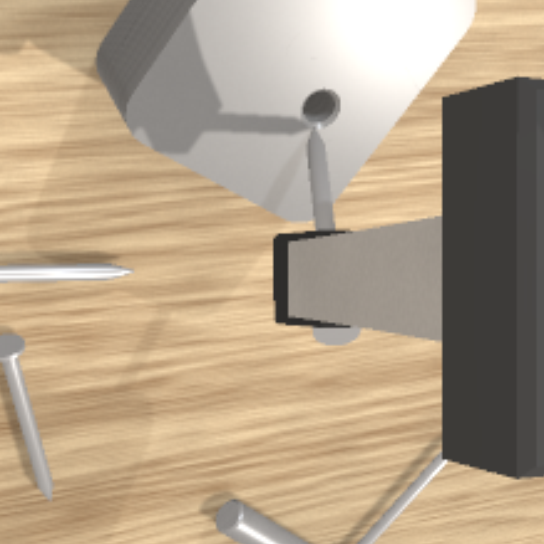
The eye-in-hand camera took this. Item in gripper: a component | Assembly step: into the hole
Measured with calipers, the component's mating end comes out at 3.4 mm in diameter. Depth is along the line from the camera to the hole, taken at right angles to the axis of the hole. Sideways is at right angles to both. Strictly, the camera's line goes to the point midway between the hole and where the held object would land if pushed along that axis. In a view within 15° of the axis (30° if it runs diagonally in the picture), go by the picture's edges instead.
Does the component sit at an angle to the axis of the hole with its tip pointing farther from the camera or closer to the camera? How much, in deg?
closer, 0.4°
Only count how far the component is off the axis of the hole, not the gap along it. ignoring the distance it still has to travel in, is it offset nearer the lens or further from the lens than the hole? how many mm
further from the lens, 1.9 mm
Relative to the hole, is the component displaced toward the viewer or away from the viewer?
Away from the viewer
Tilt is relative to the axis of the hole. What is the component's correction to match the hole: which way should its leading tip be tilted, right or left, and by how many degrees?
Left, 21.3 degrees
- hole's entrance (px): (320, 109)
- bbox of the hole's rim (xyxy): [304, 92, 336, 124]
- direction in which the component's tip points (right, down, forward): [-0.08, -0.76, 0.64]
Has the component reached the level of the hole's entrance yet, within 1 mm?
yes
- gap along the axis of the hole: 0.2 mm
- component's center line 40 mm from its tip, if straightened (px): (410, 243)
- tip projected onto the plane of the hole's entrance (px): (313, 127)
